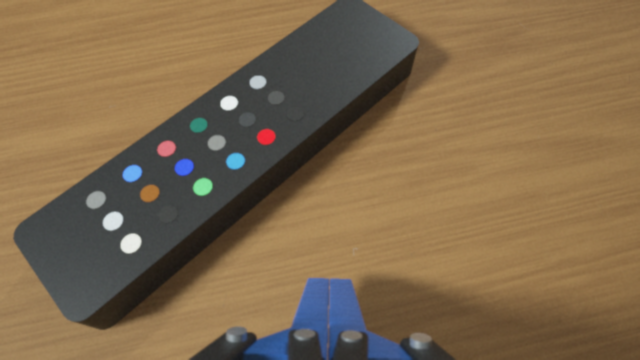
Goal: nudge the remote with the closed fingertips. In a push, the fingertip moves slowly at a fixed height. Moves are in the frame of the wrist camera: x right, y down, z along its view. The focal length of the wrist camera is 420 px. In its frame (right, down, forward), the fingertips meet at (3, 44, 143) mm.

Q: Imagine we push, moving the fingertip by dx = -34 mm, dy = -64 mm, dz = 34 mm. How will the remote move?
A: It slides along with almost no turn.

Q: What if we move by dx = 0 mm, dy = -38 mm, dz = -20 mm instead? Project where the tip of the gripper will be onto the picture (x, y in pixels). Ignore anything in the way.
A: (330, 200)

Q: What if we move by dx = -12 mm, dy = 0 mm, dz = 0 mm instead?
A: (293, 309)
